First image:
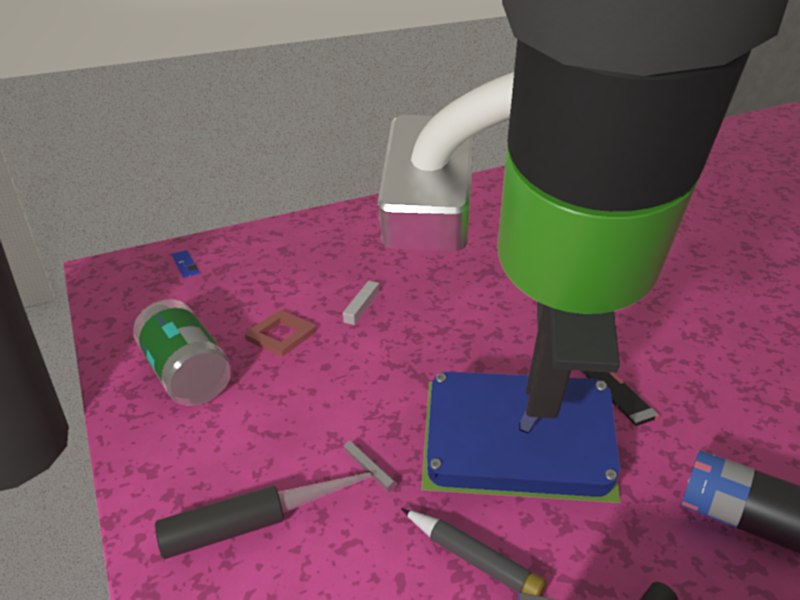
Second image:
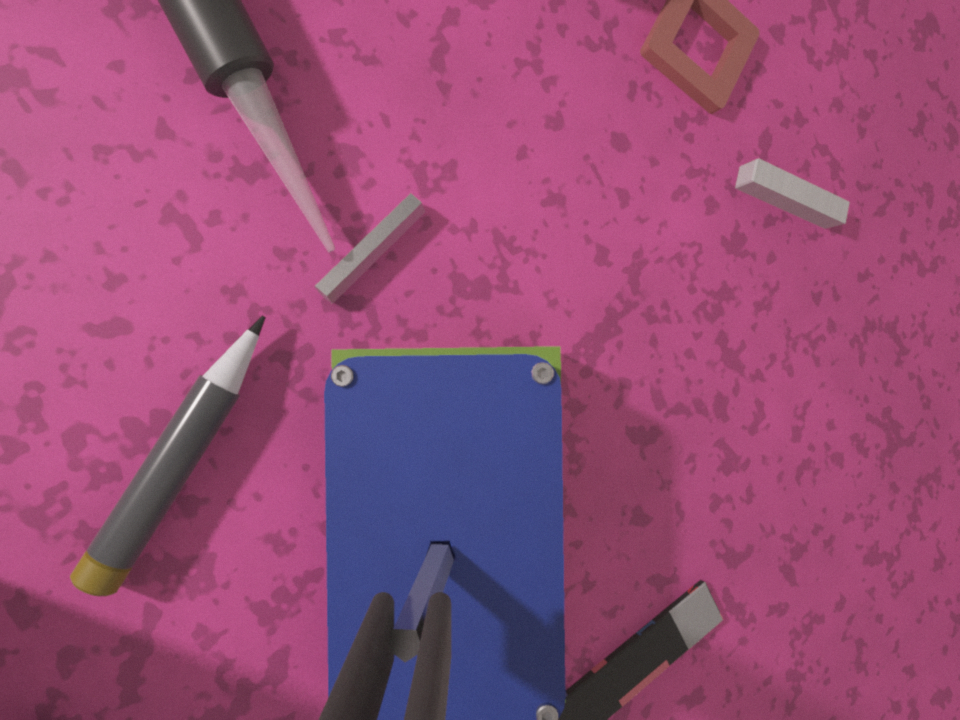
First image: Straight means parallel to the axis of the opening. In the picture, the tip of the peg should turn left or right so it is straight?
right
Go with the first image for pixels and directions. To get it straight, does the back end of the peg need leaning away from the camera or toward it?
Away from the camera
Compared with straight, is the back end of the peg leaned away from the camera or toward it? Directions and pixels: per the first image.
Toward the camera
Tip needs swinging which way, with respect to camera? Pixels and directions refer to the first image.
Toward the camera.
